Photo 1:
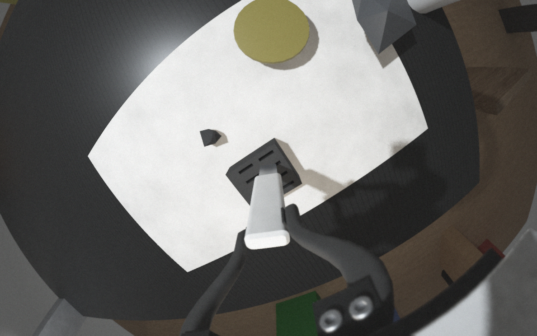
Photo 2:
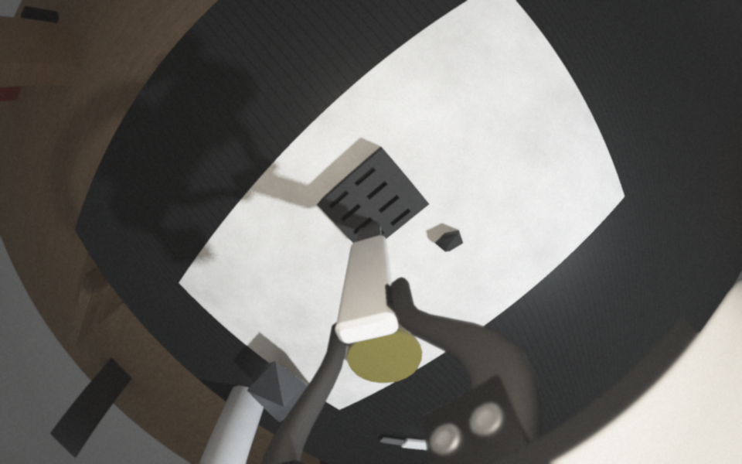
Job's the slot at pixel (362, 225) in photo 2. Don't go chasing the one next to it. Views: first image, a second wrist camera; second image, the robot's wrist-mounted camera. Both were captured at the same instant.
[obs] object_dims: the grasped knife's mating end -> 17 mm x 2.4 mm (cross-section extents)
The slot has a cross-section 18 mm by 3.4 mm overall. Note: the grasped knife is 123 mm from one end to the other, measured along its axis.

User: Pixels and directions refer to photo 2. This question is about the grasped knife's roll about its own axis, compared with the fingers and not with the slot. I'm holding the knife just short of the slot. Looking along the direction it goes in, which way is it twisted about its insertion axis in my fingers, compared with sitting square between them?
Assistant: Clockwise
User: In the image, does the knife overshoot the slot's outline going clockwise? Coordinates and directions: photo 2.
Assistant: Yes.
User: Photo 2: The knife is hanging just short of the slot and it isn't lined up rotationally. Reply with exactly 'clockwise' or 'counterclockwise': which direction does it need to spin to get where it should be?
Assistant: counterclockwise
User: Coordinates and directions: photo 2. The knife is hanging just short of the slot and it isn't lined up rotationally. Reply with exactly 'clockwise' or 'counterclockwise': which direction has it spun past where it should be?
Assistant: clockwise
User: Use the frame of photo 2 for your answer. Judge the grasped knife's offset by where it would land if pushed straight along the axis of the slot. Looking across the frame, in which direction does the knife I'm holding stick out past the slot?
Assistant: To the right.
